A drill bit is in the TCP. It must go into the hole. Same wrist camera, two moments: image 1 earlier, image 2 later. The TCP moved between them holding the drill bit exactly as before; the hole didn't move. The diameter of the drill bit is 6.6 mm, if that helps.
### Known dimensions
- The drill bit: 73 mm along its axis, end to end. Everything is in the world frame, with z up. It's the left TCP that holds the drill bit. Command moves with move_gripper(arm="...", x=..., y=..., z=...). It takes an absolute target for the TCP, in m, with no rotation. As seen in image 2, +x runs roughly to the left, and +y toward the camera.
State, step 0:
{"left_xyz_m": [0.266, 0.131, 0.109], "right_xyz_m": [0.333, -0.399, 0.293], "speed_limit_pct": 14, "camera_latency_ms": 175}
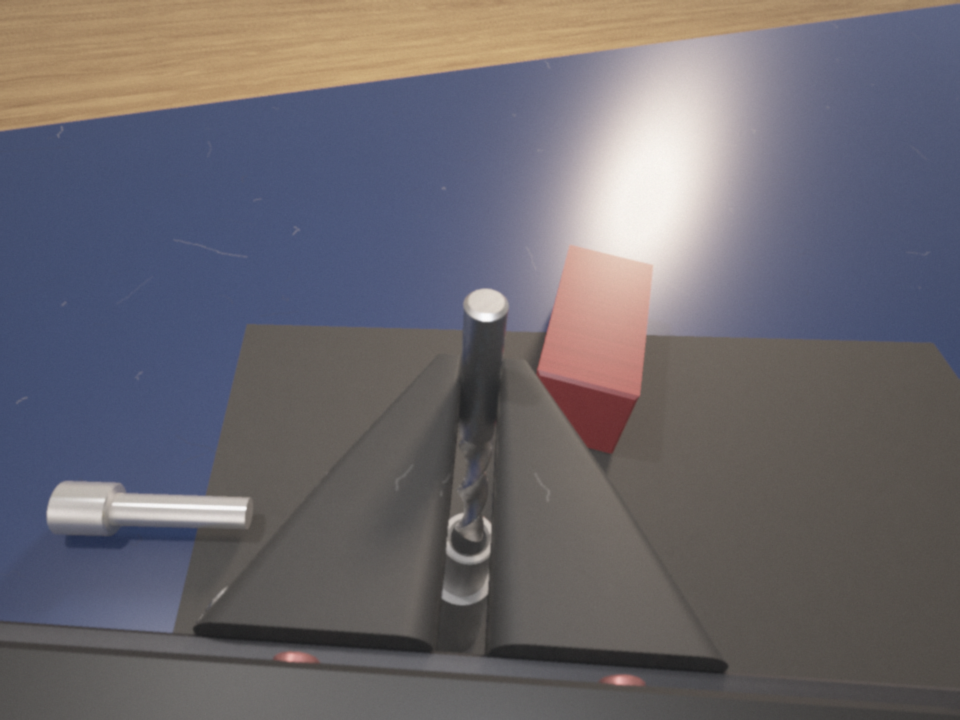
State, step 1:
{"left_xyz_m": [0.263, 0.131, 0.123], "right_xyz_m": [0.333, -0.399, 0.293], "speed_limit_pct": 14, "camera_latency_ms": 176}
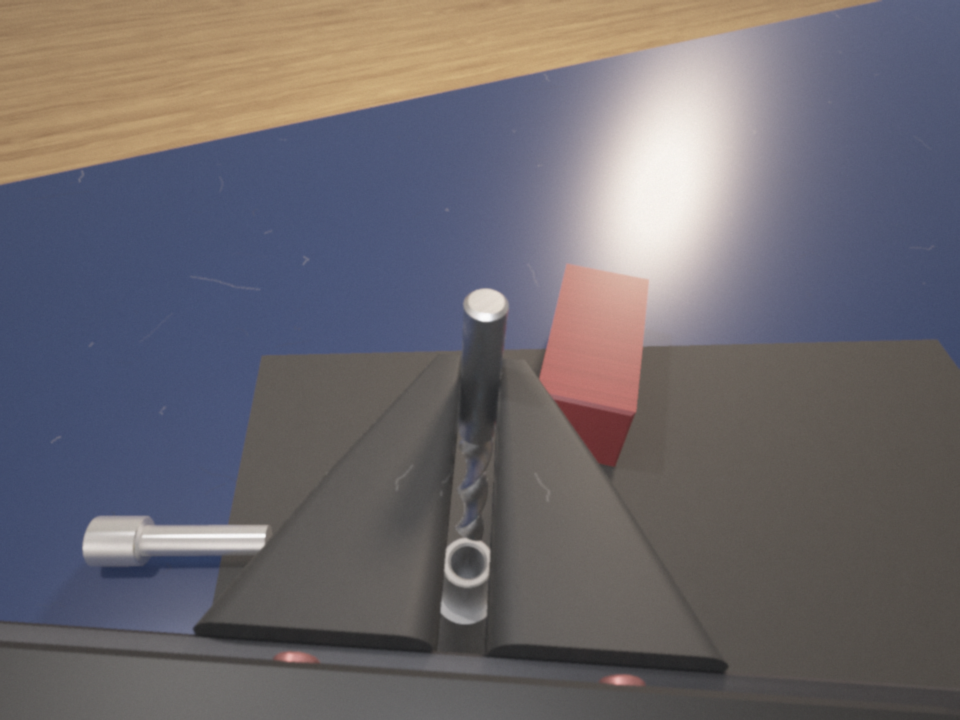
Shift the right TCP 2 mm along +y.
move_gripper(arm="right", x=0.333, y=-0.397, z=0.293)

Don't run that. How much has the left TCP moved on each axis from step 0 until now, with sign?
[-0.003, 0.000, 0.014]

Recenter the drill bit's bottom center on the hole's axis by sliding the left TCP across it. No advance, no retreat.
move_gripper(arm="left", x=0.263, y=0.131, z=0.123)
